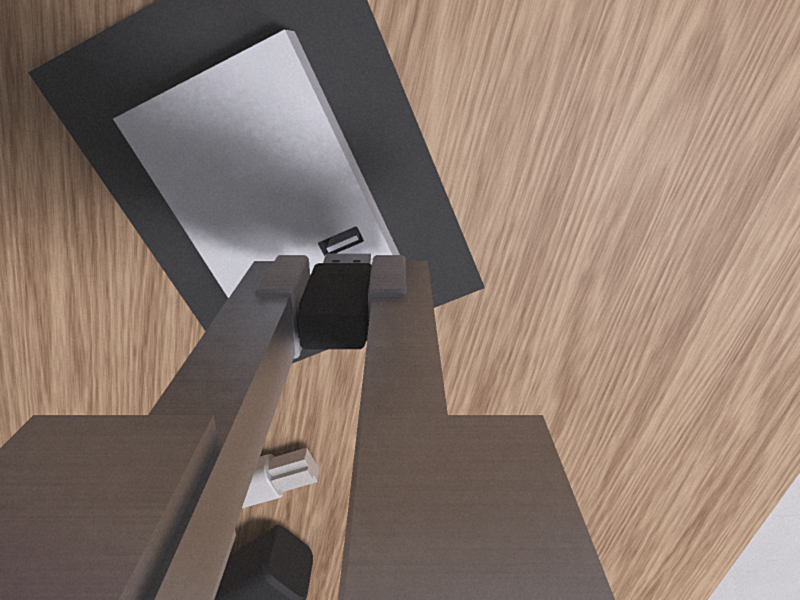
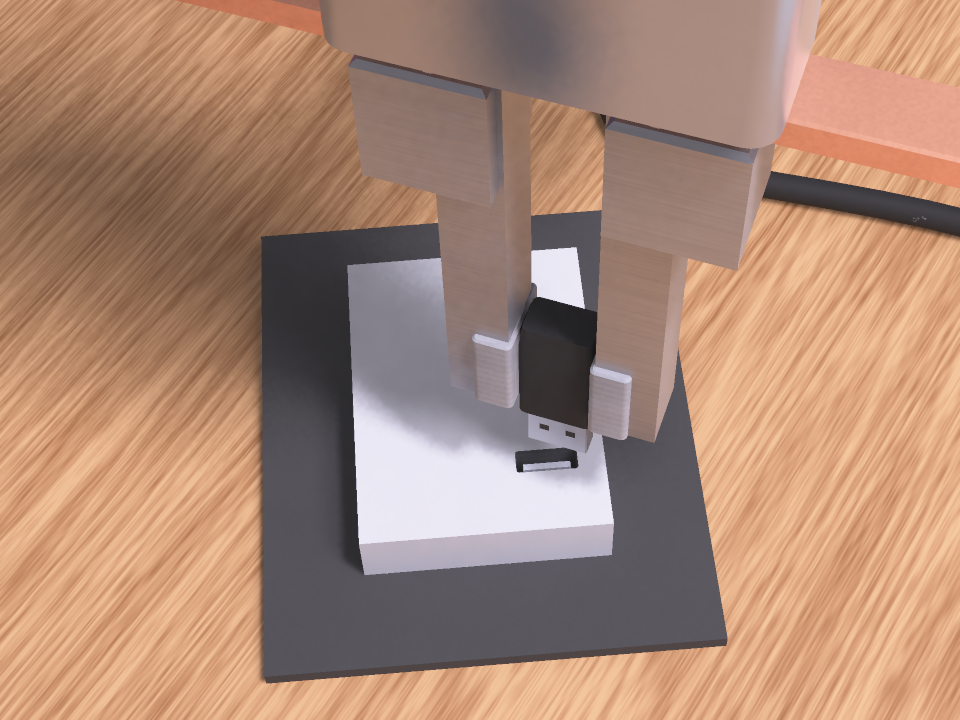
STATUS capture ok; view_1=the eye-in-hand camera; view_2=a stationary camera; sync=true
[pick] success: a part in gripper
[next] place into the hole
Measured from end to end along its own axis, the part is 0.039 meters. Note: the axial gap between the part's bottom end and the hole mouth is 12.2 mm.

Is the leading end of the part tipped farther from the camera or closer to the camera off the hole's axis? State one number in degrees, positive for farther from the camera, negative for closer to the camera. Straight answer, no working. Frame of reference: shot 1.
0.0
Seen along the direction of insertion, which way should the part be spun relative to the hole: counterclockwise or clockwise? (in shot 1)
It should be spun counterclockwise.
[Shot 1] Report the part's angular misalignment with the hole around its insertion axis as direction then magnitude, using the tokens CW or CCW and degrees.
CW 23.9
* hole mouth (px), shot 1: (340, 242)
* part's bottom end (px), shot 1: (348, 261)
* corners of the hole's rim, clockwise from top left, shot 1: (317, 242), (356, 225), (364, 241), (325, 258)
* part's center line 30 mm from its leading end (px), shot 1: (336, 312)
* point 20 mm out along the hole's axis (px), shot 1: (332, 268)
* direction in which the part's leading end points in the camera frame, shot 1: [0.00, -0.43, 0.90]
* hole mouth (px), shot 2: (546, 459)
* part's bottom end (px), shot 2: (560, 436)
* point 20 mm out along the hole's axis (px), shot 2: (546, 406)
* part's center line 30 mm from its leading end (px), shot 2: (562, 349)
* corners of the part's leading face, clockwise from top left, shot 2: (535, 419), (593, 435), (586, 454), (528, 437)
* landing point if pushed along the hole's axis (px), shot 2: (560, 468)
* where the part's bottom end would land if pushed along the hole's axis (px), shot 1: (352, 245)
